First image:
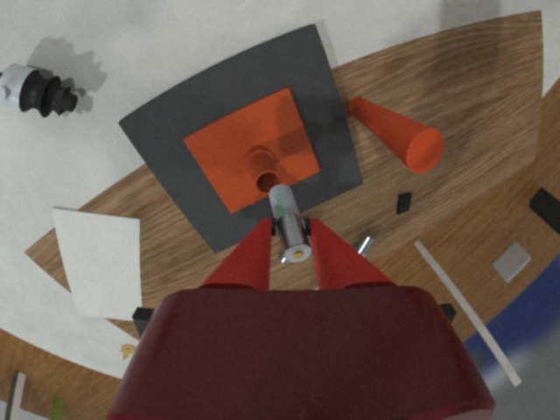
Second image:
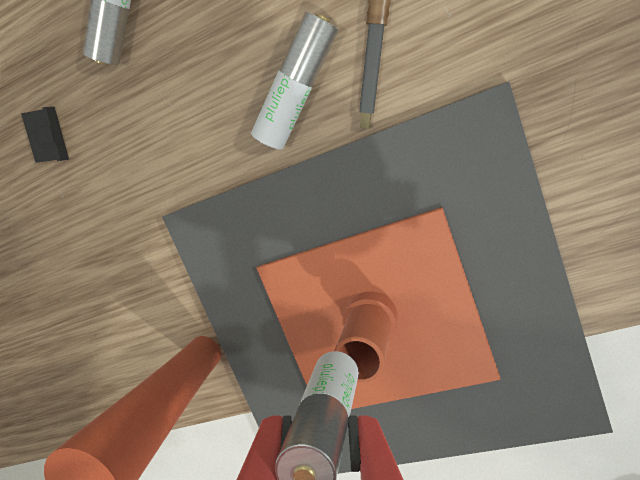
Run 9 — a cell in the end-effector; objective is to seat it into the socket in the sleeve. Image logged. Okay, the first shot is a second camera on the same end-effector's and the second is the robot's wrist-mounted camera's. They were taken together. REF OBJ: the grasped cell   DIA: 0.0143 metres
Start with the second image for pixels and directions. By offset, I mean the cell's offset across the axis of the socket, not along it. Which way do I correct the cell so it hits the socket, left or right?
right
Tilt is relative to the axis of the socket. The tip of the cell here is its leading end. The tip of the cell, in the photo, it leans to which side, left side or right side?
left
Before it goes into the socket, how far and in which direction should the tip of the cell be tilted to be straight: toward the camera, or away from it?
6° toward the camera
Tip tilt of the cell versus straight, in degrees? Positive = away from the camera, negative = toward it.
+6°
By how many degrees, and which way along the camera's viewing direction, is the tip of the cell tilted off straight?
6° away from the camera
